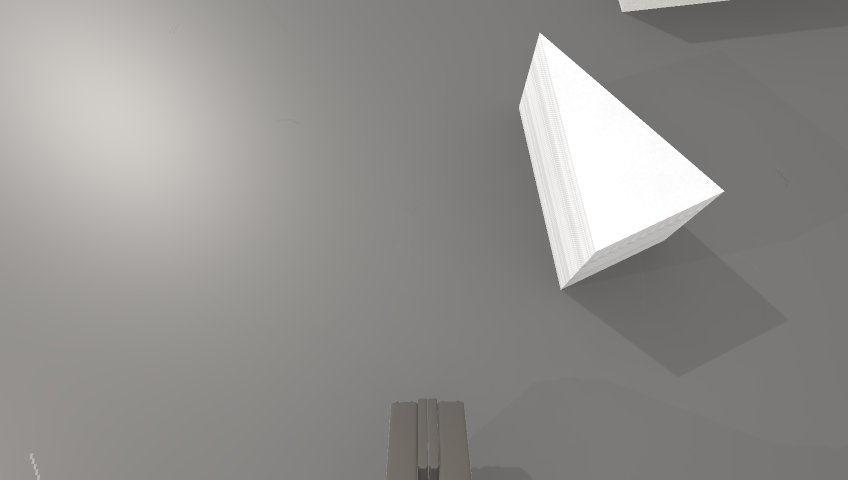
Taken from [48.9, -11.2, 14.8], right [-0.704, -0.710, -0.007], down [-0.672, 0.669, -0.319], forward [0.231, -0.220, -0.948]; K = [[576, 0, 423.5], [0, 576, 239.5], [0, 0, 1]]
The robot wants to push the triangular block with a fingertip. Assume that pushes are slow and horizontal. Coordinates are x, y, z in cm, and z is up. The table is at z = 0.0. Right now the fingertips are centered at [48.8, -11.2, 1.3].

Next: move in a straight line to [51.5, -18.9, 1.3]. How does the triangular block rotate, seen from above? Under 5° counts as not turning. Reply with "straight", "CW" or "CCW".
CW
